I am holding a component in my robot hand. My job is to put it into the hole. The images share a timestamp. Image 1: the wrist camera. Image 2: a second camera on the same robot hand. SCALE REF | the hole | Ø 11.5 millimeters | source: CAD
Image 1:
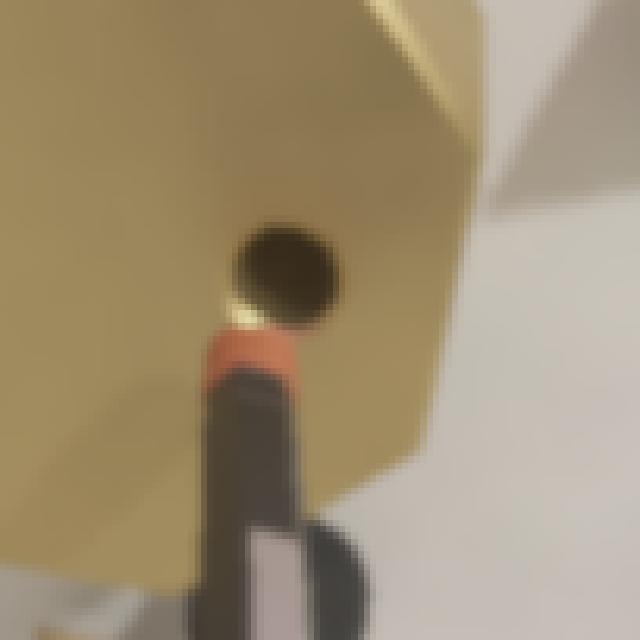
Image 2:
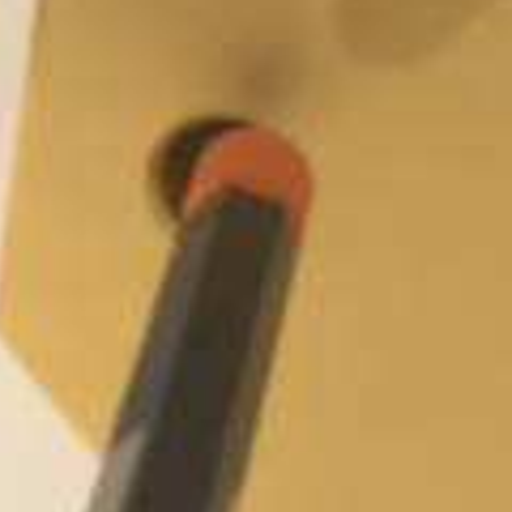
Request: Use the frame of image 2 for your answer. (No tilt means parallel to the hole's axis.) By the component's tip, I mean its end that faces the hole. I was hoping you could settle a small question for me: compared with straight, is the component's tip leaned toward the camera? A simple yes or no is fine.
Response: Yes
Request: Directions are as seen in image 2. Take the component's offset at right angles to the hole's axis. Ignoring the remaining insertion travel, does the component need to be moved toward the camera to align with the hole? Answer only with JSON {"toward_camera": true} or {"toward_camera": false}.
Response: {"toward_camera": false}
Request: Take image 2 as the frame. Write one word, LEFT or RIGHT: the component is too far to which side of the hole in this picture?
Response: RIGHT
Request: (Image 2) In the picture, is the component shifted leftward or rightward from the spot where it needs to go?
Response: It's shifted rightward.
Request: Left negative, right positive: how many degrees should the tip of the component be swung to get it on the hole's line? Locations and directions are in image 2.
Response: -6°
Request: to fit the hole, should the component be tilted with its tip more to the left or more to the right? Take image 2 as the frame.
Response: left
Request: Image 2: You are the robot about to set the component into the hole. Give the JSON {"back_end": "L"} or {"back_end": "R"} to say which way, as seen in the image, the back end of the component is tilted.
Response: {"back_end": "L"}
